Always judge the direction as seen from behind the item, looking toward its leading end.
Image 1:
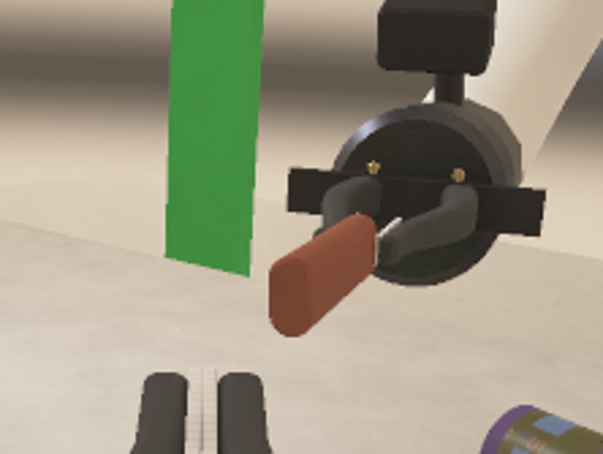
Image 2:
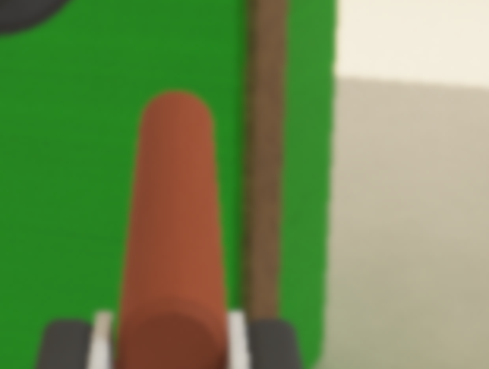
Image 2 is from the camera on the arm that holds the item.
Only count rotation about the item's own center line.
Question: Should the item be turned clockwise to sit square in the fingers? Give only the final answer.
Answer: no

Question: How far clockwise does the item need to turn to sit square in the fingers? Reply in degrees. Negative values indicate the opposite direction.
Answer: -5
